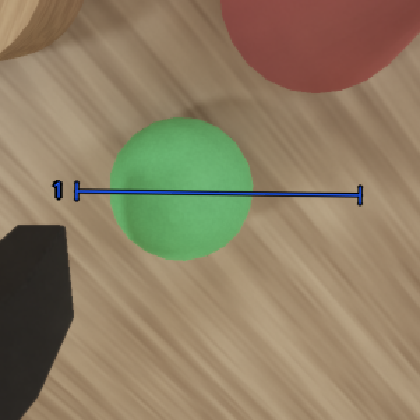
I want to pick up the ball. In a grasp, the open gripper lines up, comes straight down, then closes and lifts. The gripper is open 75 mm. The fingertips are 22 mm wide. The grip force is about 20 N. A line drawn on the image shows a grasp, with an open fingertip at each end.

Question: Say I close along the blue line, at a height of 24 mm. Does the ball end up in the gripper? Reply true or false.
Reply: true
